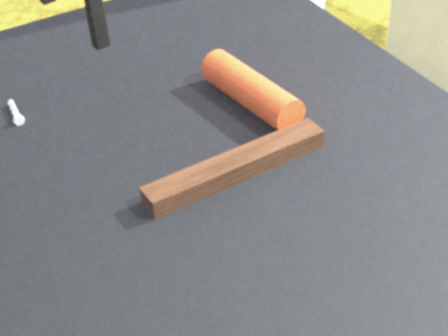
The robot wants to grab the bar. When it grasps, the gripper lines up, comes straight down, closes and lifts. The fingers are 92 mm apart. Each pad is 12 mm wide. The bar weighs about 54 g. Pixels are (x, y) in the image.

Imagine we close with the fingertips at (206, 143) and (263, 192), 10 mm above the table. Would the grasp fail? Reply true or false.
false
